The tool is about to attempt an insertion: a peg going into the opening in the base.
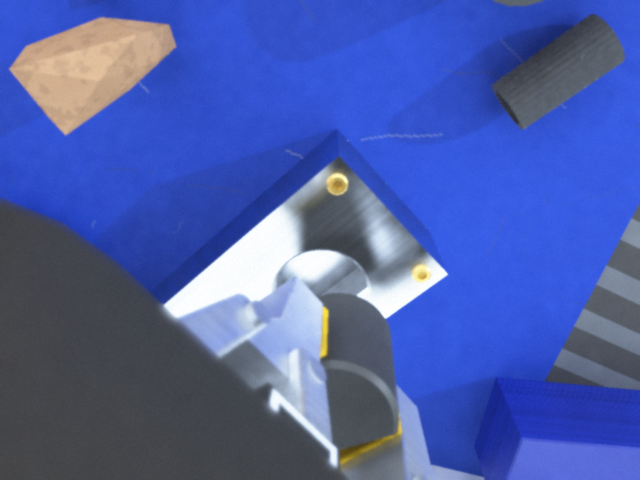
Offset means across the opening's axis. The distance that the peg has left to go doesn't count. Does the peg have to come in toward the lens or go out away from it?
in

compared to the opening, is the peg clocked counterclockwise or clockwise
clockwise

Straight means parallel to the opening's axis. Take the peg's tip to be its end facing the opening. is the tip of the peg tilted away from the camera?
yes

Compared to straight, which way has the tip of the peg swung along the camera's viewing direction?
Away from the camera

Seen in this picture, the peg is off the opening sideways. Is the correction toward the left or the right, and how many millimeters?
Toward the left, 5.2 mm

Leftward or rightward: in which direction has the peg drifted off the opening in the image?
Rightward

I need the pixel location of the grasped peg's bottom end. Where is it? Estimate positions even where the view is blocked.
(340, 337)

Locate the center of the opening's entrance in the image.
(321, 293)

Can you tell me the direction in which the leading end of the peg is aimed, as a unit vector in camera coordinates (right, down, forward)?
[0.08, -0.30, 0.95]

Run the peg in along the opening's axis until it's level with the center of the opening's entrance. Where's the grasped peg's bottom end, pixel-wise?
(338, 298)
